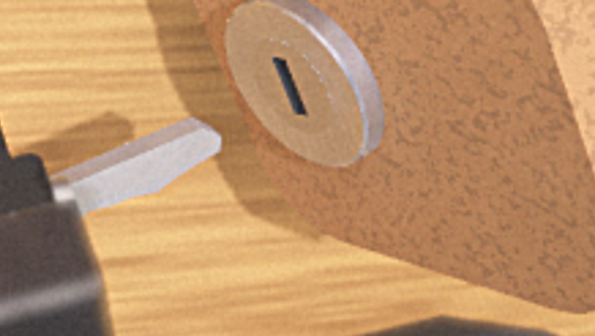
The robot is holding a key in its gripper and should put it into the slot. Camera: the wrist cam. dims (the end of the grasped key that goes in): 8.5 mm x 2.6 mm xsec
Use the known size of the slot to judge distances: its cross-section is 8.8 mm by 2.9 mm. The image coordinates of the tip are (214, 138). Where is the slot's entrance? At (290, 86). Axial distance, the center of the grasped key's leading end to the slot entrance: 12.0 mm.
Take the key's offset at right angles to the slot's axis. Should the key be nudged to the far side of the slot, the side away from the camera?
No
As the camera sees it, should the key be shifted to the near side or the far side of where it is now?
the near side
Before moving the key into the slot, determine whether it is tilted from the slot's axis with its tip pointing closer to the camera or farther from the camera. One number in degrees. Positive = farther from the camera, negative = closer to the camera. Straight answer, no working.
3
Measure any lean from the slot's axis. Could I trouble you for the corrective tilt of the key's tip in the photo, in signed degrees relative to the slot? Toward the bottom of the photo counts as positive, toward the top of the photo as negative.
-8°
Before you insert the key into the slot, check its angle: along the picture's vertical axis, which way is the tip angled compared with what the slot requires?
Down
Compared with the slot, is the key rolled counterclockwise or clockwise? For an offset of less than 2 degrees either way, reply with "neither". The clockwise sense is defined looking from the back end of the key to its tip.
clockwise
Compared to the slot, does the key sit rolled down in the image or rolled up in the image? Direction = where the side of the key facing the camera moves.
down
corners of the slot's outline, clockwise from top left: (271, 56), (285, 58), (308, 115), (294, 113)
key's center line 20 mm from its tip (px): (82, 194)
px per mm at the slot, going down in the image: 7.7
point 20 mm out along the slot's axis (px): (168, 162)
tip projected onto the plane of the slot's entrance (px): (286, 93)
